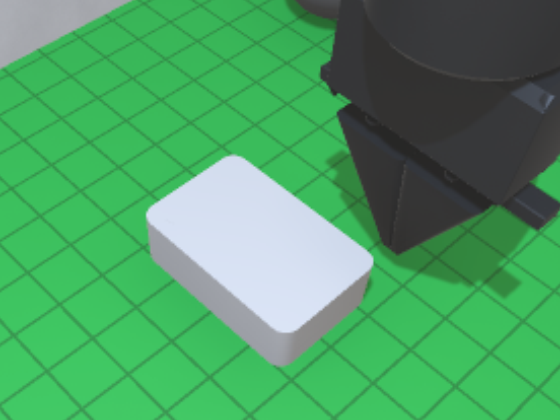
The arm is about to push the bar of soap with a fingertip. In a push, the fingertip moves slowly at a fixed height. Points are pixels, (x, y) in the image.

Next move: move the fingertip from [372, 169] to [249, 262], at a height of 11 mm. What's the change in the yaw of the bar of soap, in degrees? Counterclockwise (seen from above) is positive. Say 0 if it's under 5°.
0
